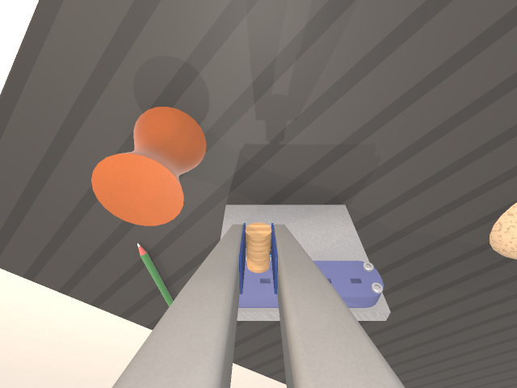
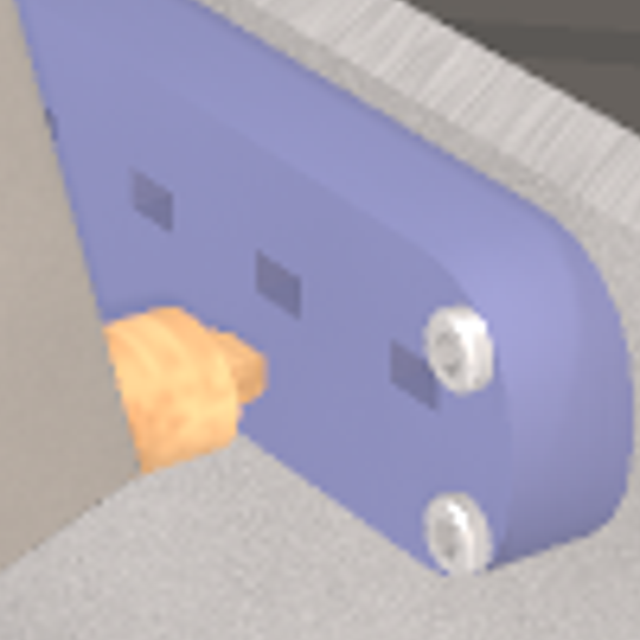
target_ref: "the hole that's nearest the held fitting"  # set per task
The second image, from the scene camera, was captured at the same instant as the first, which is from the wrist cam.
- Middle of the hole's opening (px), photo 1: [265, 280]
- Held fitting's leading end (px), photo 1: [258, 270]
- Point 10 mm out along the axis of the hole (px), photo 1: [265, 270]
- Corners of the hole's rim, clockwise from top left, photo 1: [260, 278], [270, 278], [270, 283], [260, 283]
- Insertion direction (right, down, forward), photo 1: [0.00, 0.81, 0.59]
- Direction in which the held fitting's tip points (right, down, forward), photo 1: [0.00, 0.81, 0.59]
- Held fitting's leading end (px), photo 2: [247, 360]
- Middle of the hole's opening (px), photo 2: [278, 285]
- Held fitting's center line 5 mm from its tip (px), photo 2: [191, 378]
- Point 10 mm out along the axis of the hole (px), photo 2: [167, 319]
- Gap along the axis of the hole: 5.6 mm
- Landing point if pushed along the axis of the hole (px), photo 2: [309, 340]
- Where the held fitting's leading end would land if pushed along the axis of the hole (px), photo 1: [258, 276]
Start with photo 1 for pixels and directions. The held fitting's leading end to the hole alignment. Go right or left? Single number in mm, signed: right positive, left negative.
4.3
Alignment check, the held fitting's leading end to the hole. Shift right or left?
Right
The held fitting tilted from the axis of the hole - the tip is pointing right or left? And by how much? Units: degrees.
0°
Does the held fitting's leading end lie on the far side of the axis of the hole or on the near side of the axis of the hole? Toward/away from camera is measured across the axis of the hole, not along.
Far side
